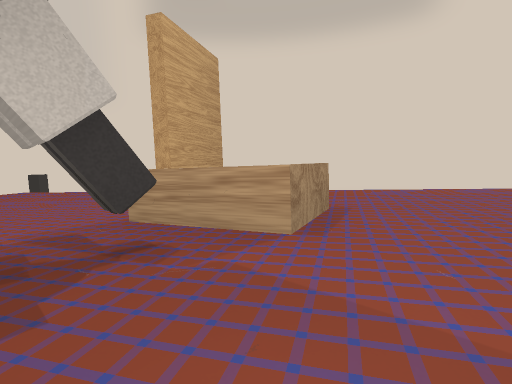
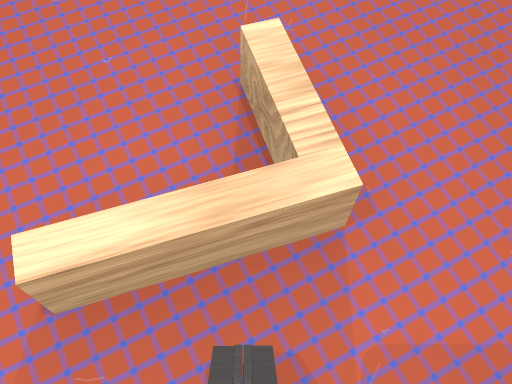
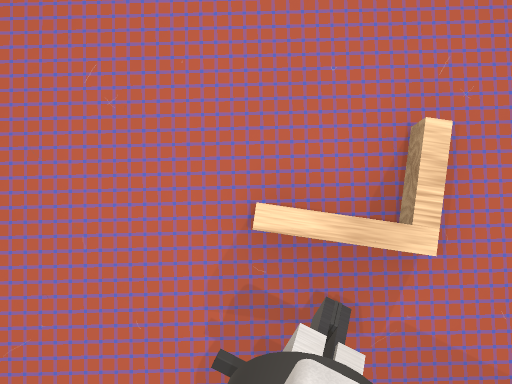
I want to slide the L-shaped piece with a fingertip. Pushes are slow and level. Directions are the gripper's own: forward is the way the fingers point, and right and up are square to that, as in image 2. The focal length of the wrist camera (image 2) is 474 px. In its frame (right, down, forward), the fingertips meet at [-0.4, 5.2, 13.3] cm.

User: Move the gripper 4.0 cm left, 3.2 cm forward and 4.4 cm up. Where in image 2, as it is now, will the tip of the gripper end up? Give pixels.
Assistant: [123, 203]

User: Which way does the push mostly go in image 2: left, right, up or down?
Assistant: up

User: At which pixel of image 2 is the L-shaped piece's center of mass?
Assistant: [233, 180]

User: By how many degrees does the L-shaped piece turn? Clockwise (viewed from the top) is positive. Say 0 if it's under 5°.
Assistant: 26

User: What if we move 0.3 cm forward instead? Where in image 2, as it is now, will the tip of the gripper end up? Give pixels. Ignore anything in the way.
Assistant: [242, 370]

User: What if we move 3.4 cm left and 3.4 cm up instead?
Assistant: [117, 258]
